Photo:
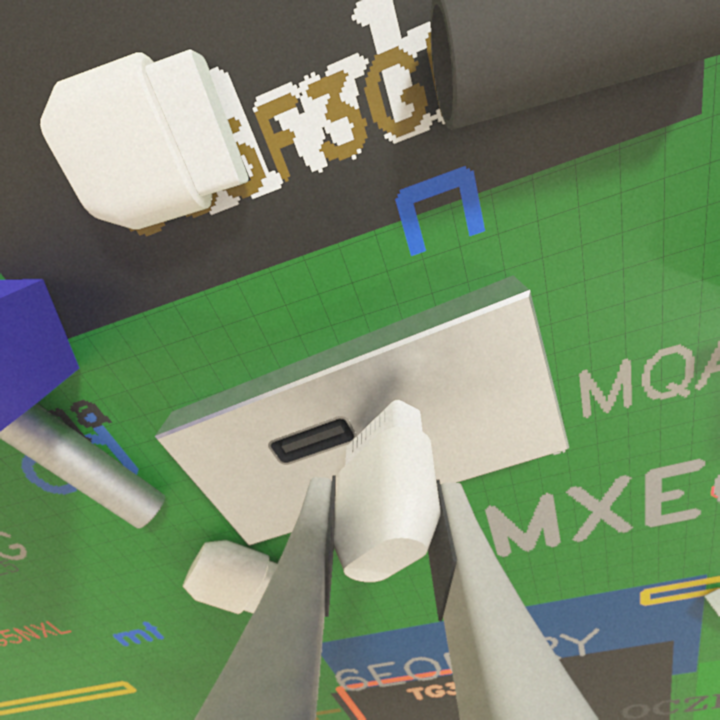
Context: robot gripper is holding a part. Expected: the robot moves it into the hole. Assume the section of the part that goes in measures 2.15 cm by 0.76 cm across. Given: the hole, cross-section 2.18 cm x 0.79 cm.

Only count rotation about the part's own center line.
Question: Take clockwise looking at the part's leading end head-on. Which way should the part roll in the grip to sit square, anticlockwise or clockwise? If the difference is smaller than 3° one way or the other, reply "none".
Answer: Clockwise
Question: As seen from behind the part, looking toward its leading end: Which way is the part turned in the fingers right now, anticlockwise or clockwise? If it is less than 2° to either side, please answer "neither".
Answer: Clockwise
